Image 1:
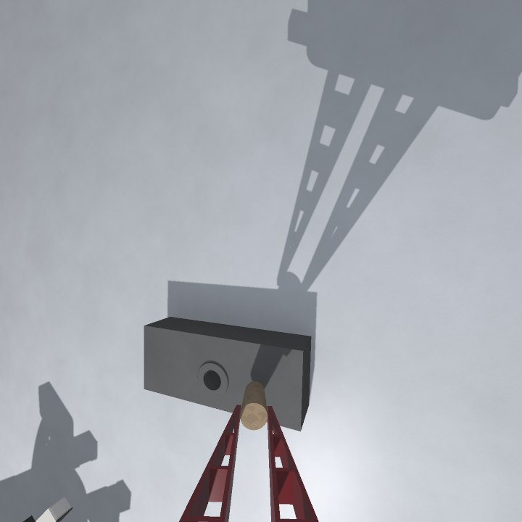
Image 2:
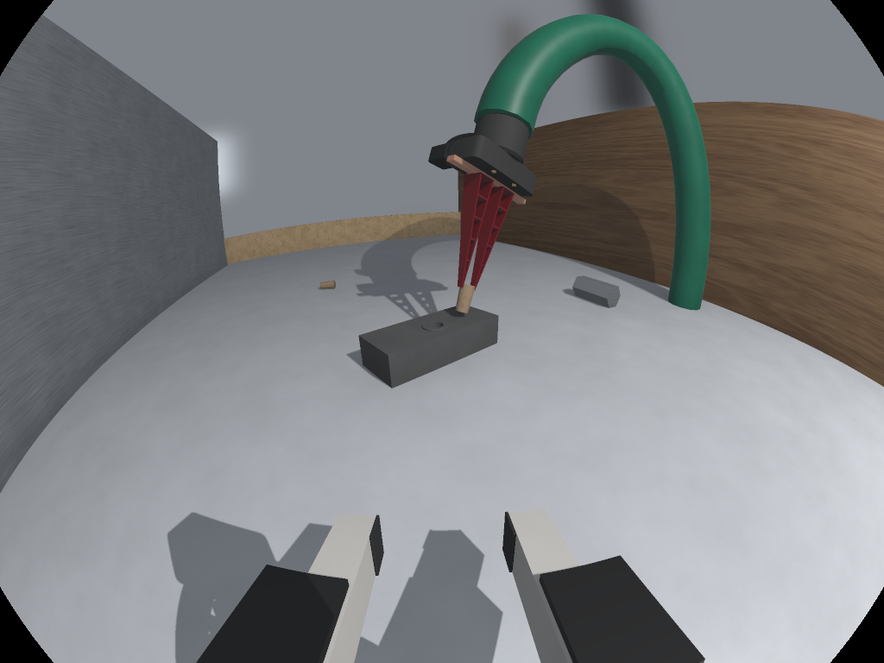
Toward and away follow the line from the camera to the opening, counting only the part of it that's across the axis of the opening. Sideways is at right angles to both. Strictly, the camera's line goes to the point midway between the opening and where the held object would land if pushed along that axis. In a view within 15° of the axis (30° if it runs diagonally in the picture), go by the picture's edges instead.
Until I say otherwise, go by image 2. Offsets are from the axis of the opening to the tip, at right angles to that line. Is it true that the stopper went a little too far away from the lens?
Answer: Yes
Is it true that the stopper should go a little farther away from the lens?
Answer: No
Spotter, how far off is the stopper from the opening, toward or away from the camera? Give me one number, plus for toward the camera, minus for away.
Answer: -24.9 mm
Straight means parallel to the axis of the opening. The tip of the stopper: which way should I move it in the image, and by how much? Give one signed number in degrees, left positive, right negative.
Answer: -14.2°
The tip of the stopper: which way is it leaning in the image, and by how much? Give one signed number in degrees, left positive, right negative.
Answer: 14.2°
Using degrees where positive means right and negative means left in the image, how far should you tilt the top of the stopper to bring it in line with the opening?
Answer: -14.2°
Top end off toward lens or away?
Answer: away
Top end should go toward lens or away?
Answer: toward
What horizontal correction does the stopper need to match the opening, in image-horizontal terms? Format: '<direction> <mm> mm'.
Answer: left 25.9 mm
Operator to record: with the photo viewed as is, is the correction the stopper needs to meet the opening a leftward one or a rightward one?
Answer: Leftward
